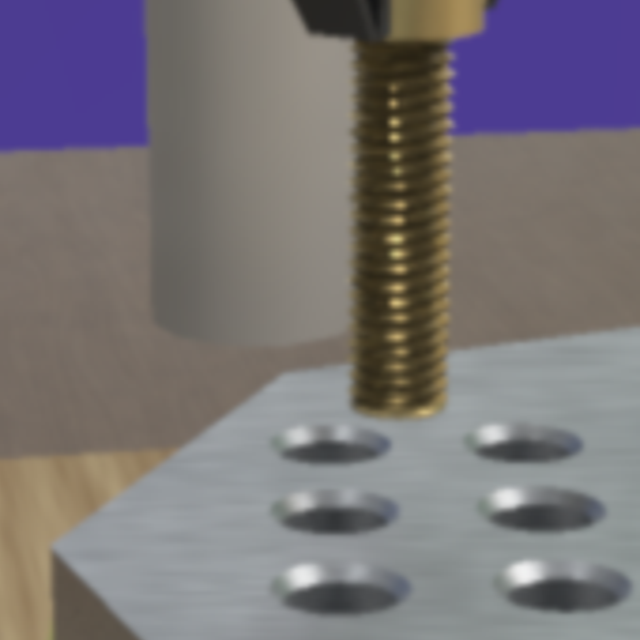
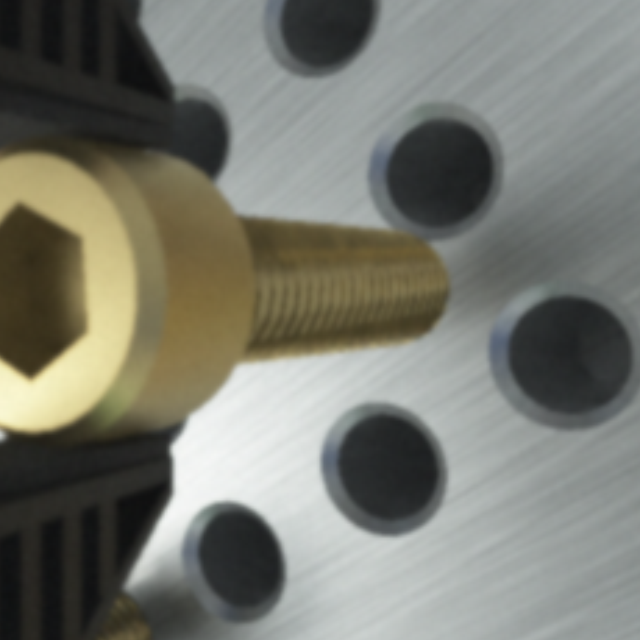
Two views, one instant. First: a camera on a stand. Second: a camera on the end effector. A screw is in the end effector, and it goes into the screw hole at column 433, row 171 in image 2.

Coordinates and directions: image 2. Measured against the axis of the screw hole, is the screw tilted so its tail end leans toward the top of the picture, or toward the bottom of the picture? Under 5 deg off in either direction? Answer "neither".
neither

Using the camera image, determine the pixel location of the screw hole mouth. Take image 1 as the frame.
(334, 511)

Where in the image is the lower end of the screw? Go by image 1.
(397, 406)

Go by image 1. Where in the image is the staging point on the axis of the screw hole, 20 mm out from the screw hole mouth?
(335, 386)

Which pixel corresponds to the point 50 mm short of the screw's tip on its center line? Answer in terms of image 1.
(400, 90)

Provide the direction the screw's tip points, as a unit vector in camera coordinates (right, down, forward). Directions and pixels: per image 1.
[-0.02, 0.95, 0.31]

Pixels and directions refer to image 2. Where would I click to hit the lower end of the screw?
(396, 288)

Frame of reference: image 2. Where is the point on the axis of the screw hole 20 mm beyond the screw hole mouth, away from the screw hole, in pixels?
(377, 157)

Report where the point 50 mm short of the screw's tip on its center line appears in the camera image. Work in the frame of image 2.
(194, 290)

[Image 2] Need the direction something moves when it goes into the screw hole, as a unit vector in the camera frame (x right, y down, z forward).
[0.60, 0.00, 0.80]

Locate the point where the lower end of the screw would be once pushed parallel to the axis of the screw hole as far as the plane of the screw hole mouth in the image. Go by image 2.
(429, 288)

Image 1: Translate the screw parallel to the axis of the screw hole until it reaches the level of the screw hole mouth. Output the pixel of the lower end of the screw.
(397, 481)
